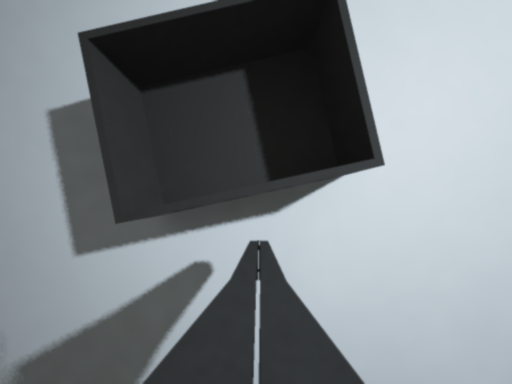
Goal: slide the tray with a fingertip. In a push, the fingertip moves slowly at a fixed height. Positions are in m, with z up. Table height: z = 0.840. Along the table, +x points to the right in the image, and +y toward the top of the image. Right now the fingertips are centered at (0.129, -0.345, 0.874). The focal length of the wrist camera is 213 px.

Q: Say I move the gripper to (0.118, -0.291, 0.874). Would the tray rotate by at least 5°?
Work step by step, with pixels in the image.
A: The push goes from (259, 246) to (238, 142).
In the image, it goes mostly up.
The center of mass is at (235, 120). Projected to the push's height, it's at (231, 109).
The push's line passes through the center of mass.
Pushing up, through the center of mass, slides it with almost no turn.
Answer: No

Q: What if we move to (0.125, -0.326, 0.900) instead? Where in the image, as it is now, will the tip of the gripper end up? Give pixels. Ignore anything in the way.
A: (248, 212)

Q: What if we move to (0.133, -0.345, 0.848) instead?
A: (265, 237)
